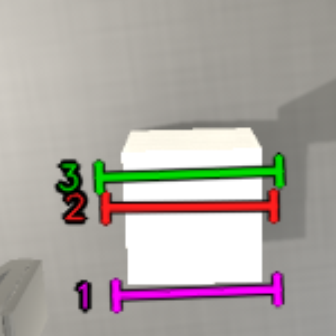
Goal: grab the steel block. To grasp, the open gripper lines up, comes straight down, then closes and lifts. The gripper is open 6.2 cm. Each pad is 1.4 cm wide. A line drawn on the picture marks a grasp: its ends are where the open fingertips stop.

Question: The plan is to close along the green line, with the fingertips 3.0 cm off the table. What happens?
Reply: It's held firmly, and lifts cleanly.
